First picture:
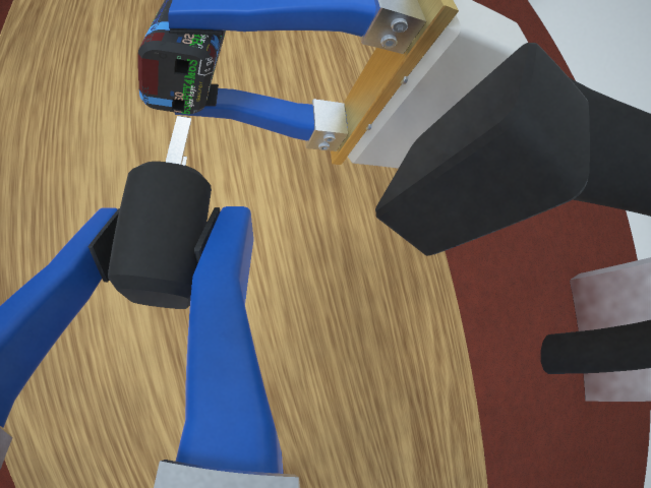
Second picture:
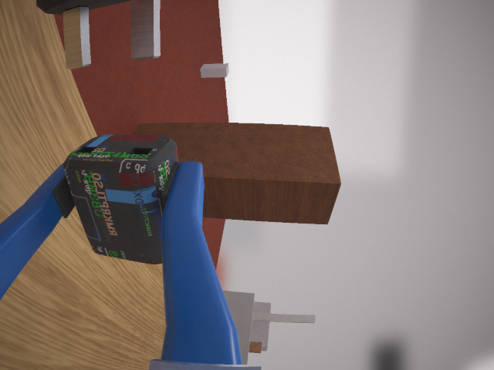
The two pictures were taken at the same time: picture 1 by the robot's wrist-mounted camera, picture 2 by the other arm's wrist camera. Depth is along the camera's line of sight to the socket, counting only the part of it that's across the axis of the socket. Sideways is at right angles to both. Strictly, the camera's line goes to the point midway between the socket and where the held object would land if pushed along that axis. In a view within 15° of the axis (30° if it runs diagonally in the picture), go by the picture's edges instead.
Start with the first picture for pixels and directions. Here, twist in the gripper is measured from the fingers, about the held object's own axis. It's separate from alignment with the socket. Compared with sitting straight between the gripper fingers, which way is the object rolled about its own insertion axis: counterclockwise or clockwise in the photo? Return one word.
clockwise

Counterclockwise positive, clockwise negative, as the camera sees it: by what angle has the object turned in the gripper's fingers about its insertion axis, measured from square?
-22°

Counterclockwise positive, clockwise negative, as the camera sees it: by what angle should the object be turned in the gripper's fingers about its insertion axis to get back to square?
22°

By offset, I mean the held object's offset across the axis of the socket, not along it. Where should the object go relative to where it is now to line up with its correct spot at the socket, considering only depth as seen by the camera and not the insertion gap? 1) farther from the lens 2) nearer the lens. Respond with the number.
1

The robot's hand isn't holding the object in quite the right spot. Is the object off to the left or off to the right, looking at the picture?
It's off to the right.

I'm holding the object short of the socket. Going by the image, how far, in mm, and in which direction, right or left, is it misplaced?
6.0 mm, right
